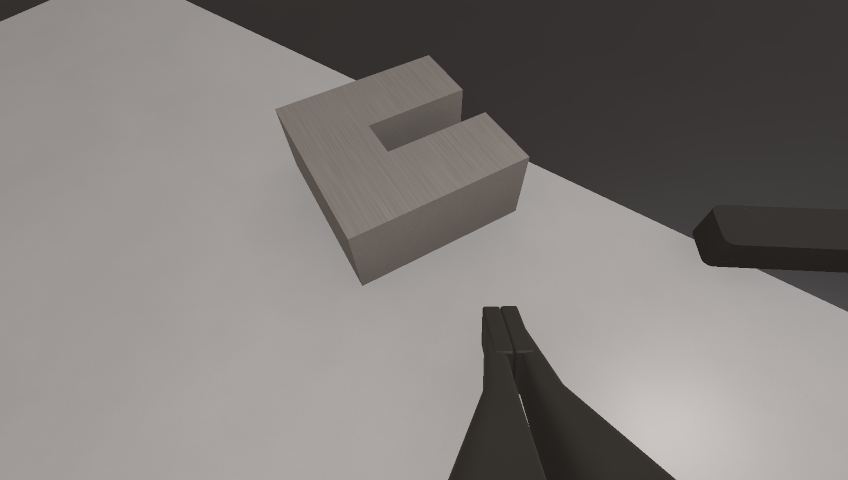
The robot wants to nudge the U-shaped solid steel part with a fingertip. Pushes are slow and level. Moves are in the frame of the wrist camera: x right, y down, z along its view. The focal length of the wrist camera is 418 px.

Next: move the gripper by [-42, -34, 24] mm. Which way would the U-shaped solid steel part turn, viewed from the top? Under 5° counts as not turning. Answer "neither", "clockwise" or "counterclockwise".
clockwise
